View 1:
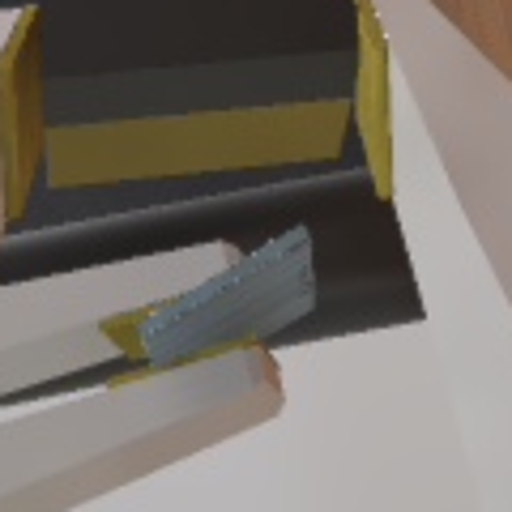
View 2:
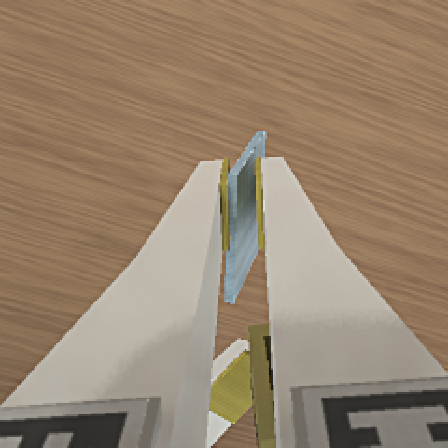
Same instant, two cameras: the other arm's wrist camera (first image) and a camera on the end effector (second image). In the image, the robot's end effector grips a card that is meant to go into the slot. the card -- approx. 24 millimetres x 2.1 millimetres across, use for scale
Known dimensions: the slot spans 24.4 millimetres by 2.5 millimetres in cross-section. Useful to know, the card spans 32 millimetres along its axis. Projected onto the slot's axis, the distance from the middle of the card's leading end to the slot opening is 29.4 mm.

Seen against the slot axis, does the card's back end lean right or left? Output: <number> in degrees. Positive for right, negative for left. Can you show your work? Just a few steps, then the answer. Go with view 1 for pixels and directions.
Leading end at (224, 279)
20 mm back along its center line: (233, 322)
If it were straight, that would be at (215, 338)
The difference has a component of 16.0 px right
At about 7.39 px/mm, that's 16.0 / 7.39 = 2.2 mm
Its back end leans asin(2.2 / 20) = 6° that way, so its leading end points left
=> 6
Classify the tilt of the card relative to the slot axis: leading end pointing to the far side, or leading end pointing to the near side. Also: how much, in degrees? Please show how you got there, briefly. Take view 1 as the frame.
Leading end at (224, 279)
20 mm back along its center line: (233, 322)
If it were straight, that would be at (215, 338)
The difference has a component of 17.0 px to the far side
At about 7.62 px/mm, that's 17.0 / 7.62 = 2.2 mm
Its back end leans asin(2.2 / 20) = 6° that way, so its leading end points to the near side
=> near side, 6°
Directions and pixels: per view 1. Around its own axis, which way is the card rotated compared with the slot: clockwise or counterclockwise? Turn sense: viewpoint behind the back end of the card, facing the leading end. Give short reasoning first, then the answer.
Across its leading end, its midline runs from (138, 330) to (306, 229)
Matched to the slot, that would run from (129, 294) to (318, 263)
So it's rolled about 21° clockwise
=> clockwise
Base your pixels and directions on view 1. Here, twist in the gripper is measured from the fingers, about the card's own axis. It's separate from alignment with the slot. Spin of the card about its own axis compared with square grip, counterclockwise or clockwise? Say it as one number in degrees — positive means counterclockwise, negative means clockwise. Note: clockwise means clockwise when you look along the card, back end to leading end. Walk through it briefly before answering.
Across its leading end, its midline runs from (138, 330) to (306, 229)
Square in the fingers, that would run from (130, 302) to (317, 256)
So it's rolled about 17° clockwise
=> -17
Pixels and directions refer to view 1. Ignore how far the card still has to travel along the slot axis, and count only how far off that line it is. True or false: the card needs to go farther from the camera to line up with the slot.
True
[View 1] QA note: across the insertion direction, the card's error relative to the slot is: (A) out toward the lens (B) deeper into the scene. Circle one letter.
A
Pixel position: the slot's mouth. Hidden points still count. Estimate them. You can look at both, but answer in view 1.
(189, 128)
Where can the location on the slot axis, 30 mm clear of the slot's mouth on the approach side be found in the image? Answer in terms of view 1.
(179, 239)
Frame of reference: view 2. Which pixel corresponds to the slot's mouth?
(274, 375)
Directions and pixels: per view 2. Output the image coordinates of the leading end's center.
(244, 271)
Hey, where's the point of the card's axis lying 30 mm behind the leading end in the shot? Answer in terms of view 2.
(248, 158)
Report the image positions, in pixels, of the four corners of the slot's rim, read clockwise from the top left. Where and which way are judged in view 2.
(264, 336), (273, 334), (285, 419), (275, 421)
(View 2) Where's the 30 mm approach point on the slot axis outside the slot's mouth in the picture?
(270, 282)
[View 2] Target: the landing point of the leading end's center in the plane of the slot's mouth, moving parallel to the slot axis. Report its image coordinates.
(249, 361)
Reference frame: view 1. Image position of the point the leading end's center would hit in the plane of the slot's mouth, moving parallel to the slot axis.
(240, 173)
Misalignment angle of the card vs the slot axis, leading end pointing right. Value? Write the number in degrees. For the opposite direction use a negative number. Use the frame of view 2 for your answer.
-4
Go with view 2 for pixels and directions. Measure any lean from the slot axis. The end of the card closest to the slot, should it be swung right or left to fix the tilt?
It should be swung right.
